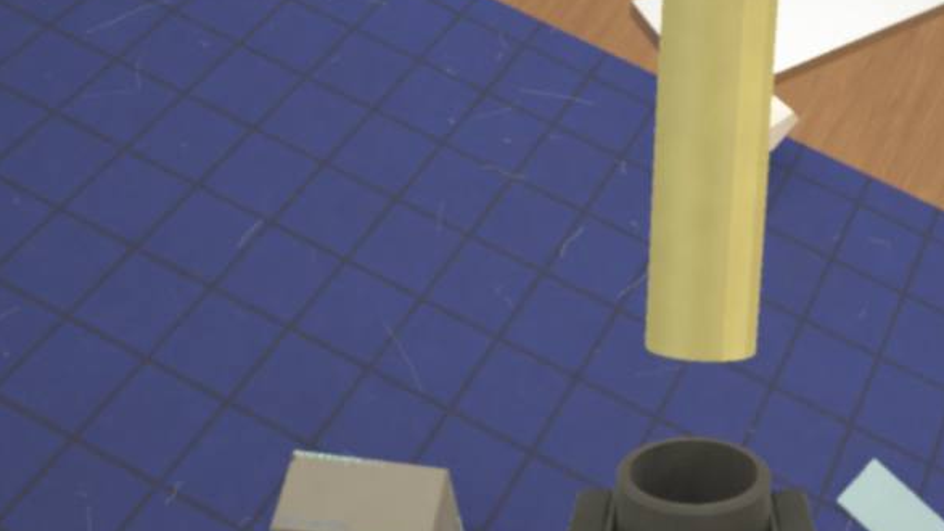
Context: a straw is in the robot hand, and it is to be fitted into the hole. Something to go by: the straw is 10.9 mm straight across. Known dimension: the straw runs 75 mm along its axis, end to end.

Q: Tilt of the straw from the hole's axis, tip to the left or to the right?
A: Left
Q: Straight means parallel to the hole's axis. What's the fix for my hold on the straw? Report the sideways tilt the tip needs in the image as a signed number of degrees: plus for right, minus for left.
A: 2°
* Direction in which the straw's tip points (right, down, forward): [-0.05, 0.98, 0.17]
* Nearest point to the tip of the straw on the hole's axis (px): (695, 354)
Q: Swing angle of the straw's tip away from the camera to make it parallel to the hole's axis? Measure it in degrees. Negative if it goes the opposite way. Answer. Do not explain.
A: 9
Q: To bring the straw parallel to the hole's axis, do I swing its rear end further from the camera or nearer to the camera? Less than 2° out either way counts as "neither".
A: Nearer
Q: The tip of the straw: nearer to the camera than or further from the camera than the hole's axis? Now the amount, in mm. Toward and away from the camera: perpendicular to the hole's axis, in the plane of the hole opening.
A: 1.6 mm further
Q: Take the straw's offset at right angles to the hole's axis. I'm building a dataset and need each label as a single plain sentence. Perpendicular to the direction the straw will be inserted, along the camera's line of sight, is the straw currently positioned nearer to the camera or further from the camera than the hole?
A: It is positioned further from the camera.
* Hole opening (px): (693, 470)
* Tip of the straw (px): (700, 348)
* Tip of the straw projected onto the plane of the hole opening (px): (698, 462)
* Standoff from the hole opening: 12.7 mm
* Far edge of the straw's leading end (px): (700, 337)
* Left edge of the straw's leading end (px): (645, 345)
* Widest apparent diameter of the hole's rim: 129 px
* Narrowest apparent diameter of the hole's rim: 63 px
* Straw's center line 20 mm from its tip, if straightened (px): (704, 145)
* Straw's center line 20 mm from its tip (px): (712, 143)
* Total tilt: 9°
